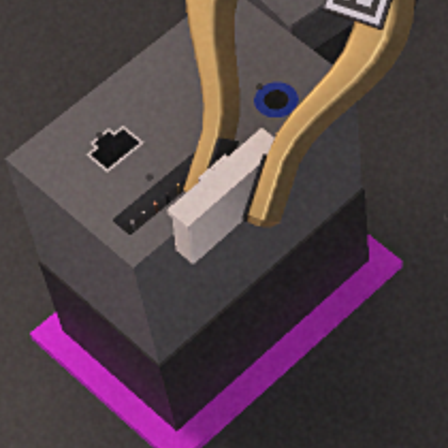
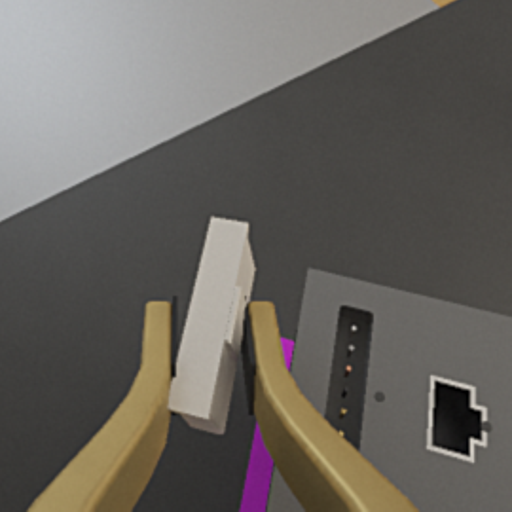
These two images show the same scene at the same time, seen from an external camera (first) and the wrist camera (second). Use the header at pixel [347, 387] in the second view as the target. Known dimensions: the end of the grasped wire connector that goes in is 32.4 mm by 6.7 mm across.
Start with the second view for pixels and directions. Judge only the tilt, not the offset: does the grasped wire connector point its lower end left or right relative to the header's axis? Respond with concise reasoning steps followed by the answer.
Lower end at x=224, y=341
20 mm back along its center line: x=210, y=310
If it were straight, that would be at x=220, y=311
The difference has a component of 9.5 px left
At about 5.59 px/mm, that's 9.5 / 5.59 = 1.7 mm
Its top leans asin(1.7 / 20) = 5° that way, so its lower end points right
Answer: right
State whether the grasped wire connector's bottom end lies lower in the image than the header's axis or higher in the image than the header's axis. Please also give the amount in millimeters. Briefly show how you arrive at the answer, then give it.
Lower end at x=224, y=341, header at x=347, y=387
Gap along the axis ≈ 12.1 mm
Pushed straight in, it lands at x=226, y=356
Its miss has a component of 33.9 px up in the image
Scale that way ≈ 5.17 px/mm
Offset = 33.9 / 5.17 = 6.6 mm
Answer: 6.6 mm higher
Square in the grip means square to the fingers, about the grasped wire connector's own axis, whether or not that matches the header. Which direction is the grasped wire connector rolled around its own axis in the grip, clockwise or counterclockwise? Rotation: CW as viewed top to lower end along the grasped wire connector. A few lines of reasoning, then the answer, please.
Across its lower end, its midline runs from x=208, y=338 to x=240, y=345
Square in the fingers, that would run from x=208, y=342 to x=241, y=340
So it's rolled about 15° clockwise
Answer: clockwise
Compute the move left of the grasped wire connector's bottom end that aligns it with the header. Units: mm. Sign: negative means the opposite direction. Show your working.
Lower end at x=224, y=341, header at x=347, y=387
Gap along the axis ≈ 12.1 mm
Pushed straight in, it lands at x=226, y=356
Its miss has a component of 117.5 px left
Scale that way ≈ 4.75 px/mm
Offset = 117.5 / 4.75 = 24.7 mm
Answer: -24.7
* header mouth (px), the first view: x=166, y=190
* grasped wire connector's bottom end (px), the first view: x=228, y=218
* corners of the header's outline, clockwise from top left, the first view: x=111, y=220, x=200, y=146, x=219, y=161, x=130, y=235
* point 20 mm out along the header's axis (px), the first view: x=156, y=147
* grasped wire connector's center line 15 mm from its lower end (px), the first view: x=226, y=188
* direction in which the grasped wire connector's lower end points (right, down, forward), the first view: [-0.08, 0.45, 0.89]
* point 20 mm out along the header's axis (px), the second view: x=358, y=364
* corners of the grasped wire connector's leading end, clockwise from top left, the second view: x=225, y=261, x=255, y=267, x=223, y=435, x=189, y=426
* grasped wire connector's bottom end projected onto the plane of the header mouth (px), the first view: x=232, y=243
